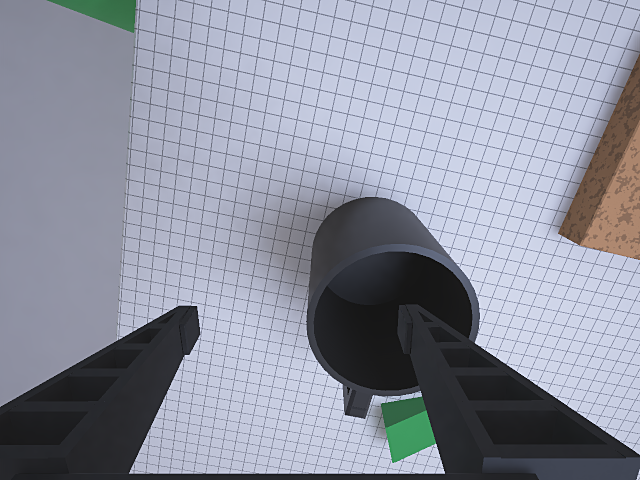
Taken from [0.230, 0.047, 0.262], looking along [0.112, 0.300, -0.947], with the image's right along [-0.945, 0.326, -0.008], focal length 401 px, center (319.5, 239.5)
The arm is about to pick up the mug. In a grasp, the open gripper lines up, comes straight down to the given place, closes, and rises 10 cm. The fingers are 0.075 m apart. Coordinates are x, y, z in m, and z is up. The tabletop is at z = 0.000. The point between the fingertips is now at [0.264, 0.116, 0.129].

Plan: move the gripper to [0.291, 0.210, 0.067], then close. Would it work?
No.

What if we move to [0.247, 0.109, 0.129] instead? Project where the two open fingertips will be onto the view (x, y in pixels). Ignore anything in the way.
[234, 289] and [438, 288]

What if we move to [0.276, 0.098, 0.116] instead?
[163, 272] and [351, 271]

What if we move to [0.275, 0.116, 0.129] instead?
[172, 328] and [369, 327]

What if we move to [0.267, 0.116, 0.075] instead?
[224, 267] and [372, 267]
